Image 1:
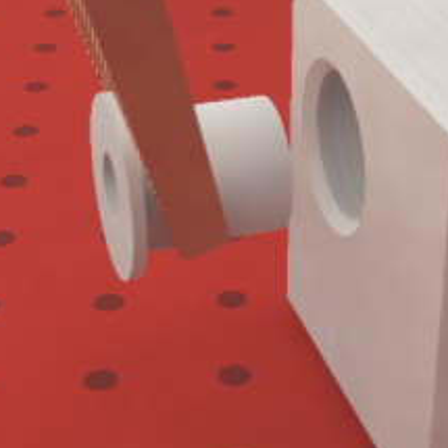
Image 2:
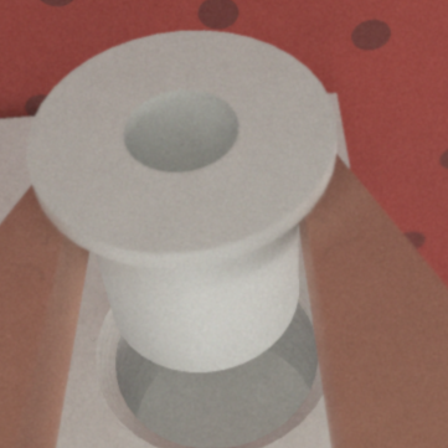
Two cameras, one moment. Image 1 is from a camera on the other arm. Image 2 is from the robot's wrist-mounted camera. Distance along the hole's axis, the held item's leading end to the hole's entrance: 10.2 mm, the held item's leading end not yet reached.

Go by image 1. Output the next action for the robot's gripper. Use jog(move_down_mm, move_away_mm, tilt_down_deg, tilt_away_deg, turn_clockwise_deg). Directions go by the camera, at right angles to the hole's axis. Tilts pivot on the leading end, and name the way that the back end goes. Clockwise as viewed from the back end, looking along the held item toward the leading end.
jog(-0.9, -0.1, 0, 0, 0)
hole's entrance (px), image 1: [331, 147]
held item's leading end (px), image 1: [271, 162]
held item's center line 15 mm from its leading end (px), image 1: [176, 177]
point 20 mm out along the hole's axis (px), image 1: [209, 166]
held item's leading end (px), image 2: [204, 288]
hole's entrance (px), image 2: [215, 343]
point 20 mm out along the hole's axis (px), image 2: [199, 239]
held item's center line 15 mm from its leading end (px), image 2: [191, 200]
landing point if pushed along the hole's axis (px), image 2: [212, 337]
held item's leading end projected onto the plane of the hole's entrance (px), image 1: [332, 152]
